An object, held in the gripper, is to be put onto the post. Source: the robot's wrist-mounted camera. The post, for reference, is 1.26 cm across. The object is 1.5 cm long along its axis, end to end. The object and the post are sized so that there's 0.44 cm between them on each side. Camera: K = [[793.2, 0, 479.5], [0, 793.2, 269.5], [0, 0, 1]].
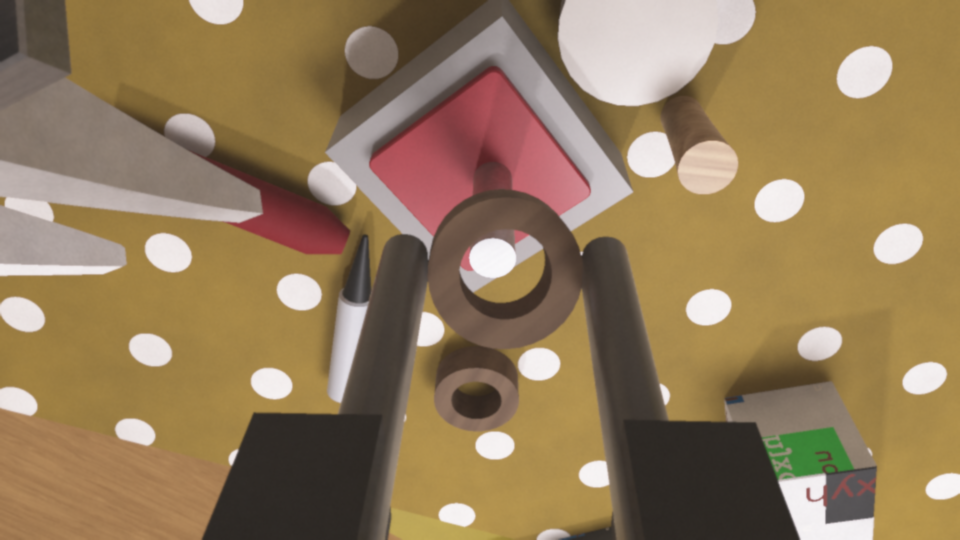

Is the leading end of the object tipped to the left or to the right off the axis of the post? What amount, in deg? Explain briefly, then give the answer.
Leading end at (501, 261)
10 mm back along its center line: (504, 270)
If it were straight, that would be at (502, 283)
The difference has a component of 2.4 px to the right
At about 4.22 px/mm, that's 2.4 / 4.22 = 0.6 mm
Its back end leans asin(0.6 / 10) = 3° that way, so its leading end points to the left
Final answer: 3° left
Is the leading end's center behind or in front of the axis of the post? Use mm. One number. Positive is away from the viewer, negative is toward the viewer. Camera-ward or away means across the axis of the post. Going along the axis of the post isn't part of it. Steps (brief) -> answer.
Leading end at (501, 261), post at (492, 258)
Gap along the axis ≈ 16.5 mm
Pushed straight on, it lands at (501, 227)
Its miss has a component of 31.0 px toward the viewer
Scale that way ≈ 3.17 px/mm
Offset = 31.0 / 3.17 = 9.8 mm
Final answer: -9.8
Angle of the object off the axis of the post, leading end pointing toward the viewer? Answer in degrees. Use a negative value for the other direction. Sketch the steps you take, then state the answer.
If it were straight, the object would be seen about 33° from end-on
It's seen about 13° from end-on
Its back end leans 33 - 13 = 20° toward the viewer, so its leading end points away from the viewer
Final answer: -20
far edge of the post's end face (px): (492, 277)
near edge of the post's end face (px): (492, 238)
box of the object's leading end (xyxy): [429, 189, 573, 329]
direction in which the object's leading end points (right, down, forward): [-0.04, -0.23, 0.97]
